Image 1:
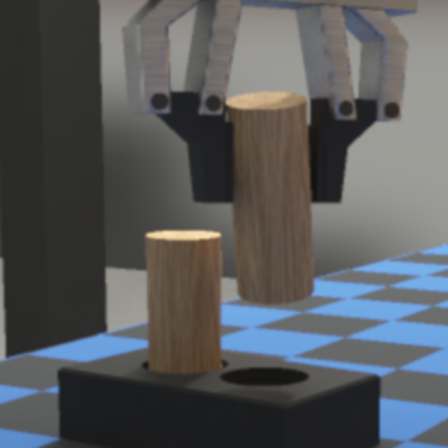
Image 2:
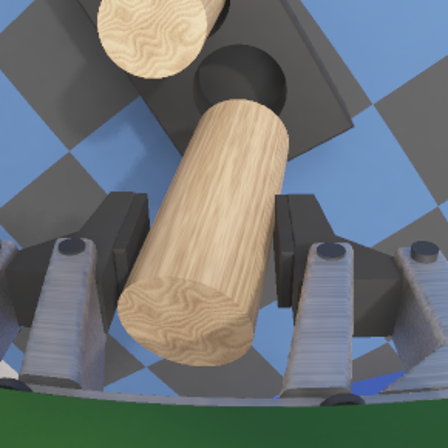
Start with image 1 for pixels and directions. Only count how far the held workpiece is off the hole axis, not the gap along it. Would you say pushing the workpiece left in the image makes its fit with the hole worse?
No
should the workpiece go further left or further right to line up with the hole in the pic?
further left
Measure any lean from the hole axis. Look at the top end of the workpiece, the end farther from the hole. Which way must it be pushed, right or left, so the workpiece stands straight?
Right
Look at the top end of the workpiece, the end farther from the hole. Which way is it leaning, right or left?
Left
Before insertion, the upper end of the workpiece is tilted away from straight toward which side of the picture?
Left
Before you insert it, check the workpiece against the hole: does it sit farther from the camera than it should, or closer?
Closer
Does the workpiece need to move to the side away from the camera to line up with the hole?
Yes
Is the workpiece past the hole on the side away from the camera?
No
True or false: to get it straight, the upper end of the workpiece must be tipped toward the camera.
False
